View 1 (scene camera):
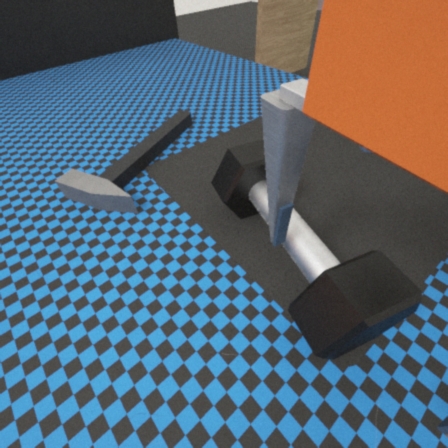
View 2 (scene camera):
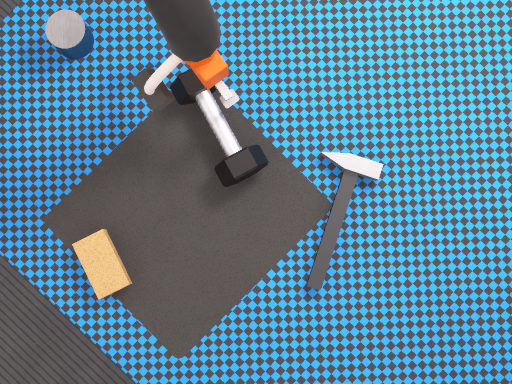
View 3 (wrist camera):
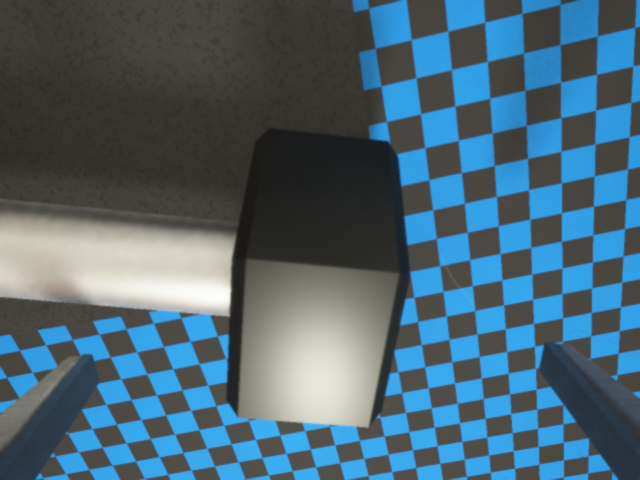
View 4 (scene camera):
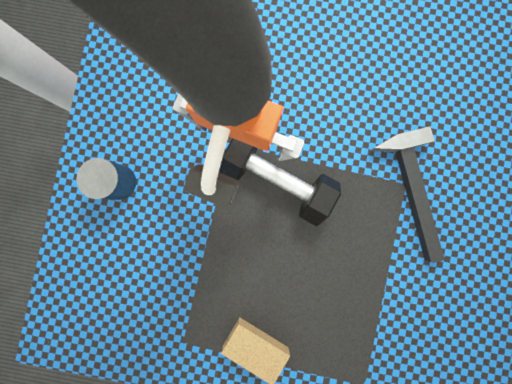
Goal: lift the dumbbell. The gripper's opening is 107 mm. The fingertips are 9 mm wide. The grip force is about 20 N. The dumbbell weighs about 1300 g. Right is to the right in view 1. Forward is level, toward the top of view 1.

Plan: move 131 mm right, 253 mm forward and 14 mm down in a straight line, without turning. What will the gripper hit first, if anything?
Nothing
